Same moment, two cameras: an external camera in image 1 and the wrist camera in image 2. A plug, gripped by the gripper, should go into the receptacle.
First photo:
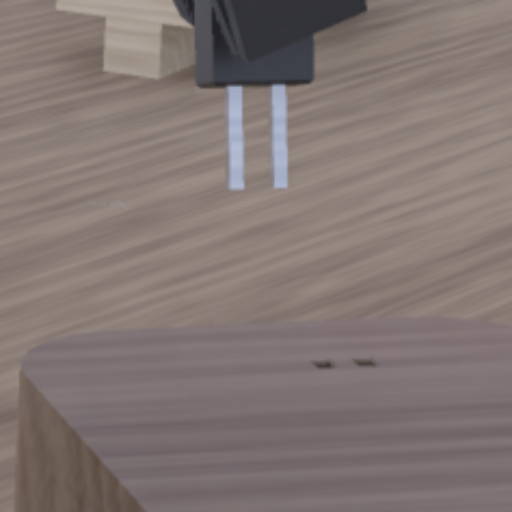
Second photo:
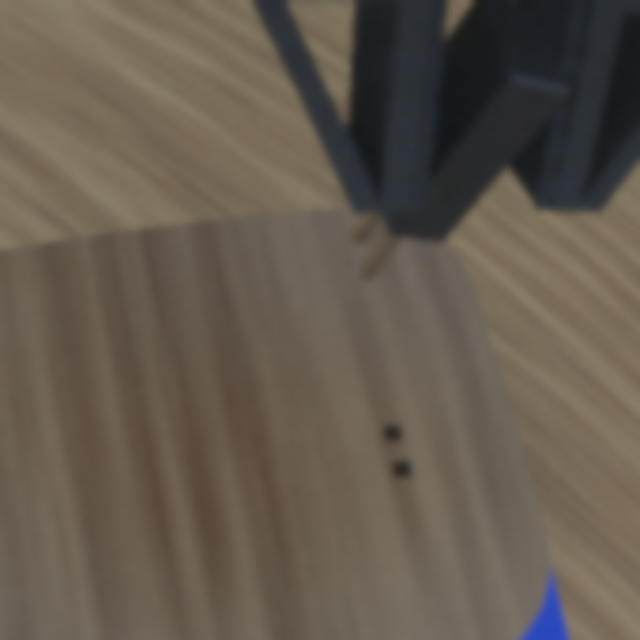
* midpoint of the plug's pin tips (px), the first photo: (256, 188)
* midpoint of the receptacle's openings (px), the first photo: (345, 363)
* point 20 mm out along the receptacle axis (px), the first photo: (365, 120)
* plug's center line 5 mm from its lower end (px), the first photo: (255, 123)
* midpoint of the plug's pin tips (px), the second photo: (359, 256)
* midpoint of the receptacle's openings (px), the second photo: (398, 449)
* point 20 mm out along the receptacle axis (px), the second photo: (446, 331)
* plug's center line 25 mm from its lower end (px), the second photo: (518, 50)
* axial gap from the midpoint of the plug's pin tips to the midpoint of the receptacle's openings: 15.8 mm
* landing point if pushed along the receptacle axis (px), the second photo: (333, 355)
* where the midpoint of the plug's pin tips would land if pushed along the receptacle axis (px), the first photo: (243, 383)

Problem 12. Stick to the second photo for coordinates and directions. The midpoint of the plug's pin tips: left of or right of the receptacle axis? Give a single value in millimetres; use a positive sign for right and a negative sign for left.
-7.9

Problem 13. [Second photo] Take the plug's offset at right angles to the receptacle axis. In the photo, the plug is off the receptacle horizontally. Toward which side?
The left side

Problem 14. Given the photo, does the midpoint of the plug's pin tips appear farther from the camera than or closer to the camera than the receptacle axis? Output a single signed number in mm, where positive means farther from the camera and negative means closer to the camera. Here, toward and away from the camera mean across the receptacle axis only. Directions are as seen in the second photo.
+7.1

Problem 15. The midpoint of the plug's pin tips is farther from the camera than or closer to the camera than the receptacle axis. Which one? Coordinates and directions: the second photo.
farther

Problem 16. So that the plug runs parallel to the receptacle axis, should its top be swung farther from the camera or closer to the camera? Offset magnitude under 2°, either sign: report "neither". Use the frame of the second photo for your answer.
closer

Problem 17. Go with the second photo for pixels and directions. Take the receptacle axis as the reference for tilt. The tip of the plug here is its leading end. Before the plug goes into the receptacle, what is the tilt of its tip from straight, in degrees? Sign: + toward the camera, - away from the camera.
+7.1°

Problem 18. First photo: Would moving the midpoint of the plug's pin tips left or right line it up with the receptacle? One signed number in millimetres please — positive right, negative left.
+7.9
